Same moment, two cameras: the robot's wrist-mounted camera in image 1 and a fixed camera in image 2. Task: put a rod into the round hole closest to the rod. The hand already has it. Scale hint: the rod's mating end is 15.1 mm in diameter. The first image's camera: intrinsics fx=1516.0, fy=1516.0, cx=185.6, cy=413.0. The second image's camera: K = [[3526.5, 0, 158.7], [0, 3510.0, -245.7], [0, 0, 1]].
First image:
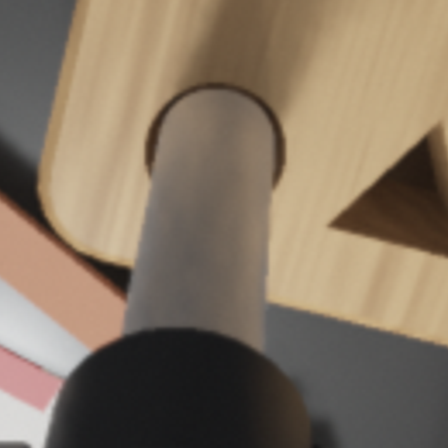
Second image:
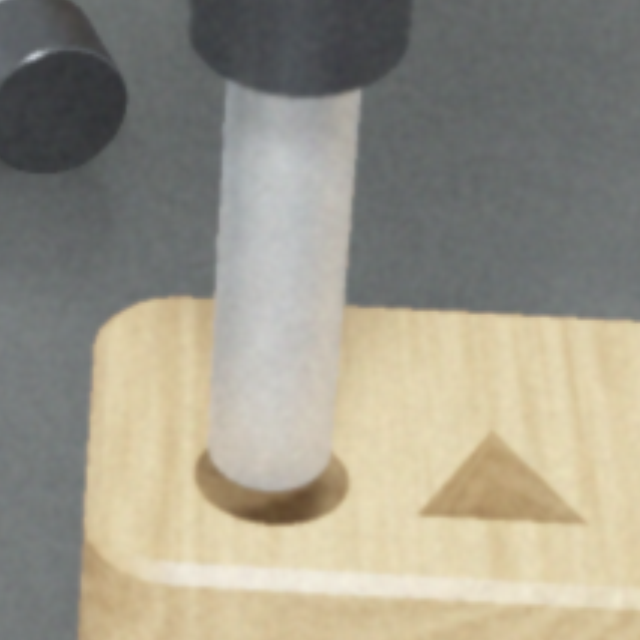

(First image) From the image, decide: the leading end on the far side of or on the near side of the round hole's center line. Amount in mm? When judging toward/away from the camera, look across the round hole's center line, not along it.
Near side, 2.3 mm
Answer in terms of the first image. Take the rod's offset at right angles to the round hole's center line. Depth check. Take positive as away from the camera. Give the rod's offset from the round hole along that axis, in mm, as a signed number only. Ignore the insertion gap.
-2.3
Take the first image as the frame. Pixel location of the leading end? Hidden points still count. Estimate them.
(216, 143)
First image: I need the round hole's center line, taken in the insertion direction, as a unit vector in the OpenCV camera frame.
[0.01, -0.44, 0.90]
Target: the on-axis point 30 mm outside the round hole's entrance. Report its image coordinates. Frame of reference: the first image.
(217, 227)
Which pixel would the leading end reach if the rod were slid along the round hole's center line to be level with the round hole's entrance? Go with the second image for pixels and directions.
(267, 465)
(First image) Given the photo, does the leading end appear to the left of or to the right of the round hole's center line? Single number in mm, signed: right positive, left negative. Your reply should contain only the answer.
+0.2
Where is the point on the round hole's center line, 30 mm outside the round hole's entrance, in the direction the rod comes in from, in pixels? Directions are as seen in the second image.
(288, 271)
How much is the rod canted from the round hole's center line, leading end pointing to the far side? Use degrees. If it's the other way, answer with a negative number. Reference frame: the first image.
-8.7
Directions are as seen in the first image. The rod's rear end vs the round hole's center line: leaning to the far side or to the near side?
Far side
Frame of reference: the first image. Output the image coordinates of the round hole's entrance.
(215, 153)
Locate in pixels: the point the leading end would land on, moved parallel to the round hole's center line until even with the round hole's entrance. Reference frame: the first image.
(216, 136)
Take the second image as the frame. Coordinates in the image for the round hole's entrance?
(271, 477)
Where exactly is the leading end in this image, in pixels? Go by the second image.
(269, 444)
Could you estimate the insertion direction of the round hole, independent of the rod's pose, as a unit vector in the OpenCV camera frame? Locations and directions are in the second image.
[-0.05, 0.90, 0.43]
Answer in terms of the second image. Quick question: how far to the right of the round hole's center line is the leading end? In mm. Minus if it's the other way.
-0.6
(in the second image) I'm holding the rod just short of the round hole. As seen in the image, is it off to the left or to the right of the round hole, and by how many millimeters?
To the left, 0.6 mm
